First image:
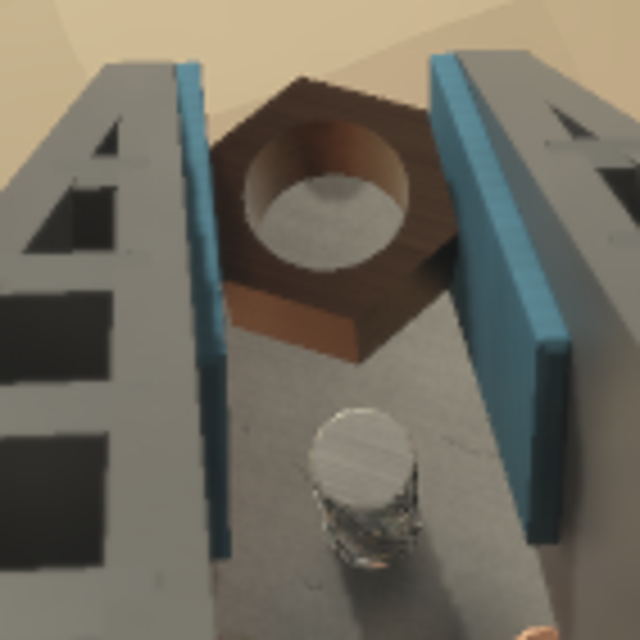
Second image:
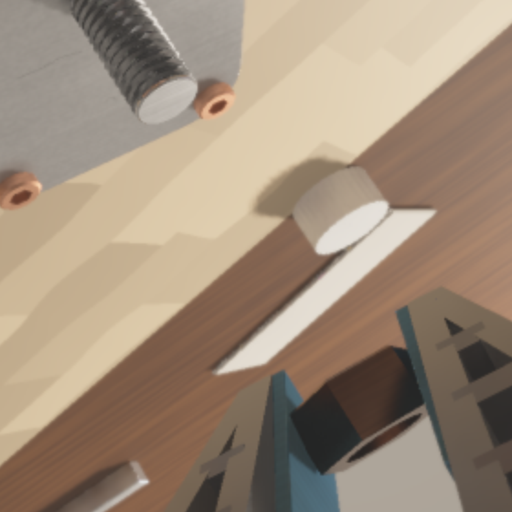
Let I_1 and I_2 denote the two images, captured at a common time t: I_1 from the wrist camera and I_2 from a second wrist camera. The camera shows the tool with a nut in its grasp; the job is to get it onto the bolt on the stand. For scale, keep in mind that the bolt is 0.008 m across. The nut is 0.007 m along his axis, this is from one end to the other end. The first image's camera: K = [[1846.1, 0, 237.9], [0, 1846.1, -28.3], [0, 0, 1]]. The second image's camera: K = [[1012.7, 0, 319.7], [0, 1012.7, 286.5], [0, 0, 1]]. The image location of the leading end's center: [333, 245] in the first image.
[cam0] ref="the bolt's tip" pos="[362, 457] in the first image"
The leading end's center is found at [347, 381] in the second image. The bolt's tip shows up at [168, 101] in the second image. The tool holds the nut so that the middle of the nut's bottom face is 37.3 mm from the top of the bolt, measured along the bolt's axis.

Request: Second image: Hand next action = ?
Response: It's lined up and straight, so slide it straight on.
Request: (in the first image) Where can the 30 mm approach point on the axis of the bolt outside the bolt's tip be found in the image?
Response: [340, 298]
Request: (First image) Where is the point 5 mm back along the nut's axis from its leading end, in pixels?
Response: [327, 207]
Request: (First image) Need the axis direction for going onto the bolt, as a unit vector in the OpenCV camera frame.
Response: [0.10, 0.54, 0.84]
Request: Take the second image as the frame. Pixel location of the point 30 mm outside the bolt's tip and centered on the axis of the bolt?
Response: [309, 321]
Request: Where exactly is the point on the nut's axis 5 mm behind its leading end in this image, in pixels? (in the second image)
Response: [374, 422]
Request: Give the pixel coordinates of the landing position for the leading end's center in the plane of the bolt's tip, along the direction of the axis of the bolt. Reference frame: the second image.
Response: [168, 102]
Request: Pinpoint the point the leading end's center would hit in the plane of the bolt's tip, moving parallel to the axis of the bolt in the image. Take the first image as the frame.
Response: [362, 455]
